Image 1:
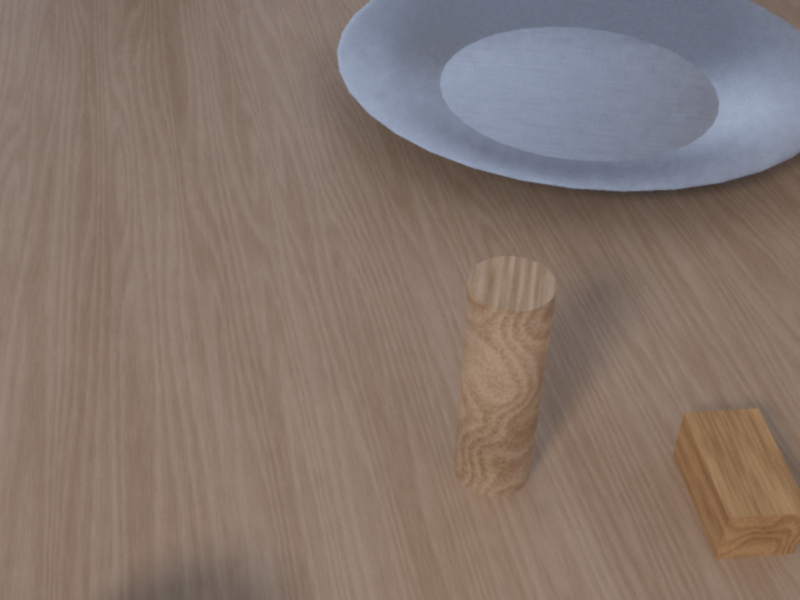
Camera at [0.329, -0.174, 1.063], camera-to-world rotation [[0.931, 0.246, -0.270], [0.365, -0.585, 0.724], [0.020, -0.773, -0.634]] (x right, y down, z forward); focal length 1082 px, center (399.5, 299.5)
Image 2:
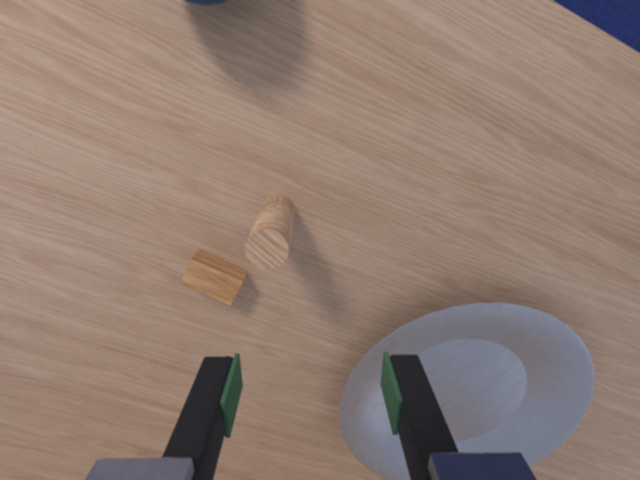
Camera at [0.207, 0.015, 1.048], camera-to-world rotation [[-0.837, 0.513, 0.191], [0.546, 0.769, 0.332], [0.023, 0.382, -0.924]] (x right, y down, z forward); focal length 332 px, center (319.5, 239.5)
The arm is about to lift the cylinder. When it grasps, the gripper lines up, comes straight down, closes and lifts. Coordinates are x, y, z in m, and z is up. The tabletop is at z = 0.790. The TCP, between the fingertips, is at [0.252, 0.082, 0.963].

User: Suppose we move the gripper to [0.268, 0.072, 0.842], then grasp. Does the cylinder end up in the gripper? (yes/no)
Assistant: yes

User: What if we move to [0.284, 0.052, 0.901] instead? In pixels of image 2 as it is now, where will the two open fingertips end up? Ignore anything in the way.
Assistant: [175, 263] and [270, 263]

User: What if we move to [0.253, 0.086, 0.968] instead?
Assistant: [244, 390] and [387, 388]

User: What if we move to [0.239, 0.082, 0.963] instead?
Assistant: [272, 352] and [415, 351]

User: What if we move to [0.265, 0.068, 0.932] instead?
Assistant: [209, 306] and [321, 305]

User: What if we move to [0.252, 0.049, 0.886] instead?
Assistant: [230, 214] and [320, 214]

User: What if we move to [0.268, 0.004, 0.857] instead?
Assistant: [167, 150] and [251, 150]

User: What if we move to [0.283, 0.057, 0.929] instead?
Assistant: [160, 303] and [271, 302]

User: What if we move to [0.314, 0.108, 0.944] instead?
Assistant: [176, 437] and [280, 435]
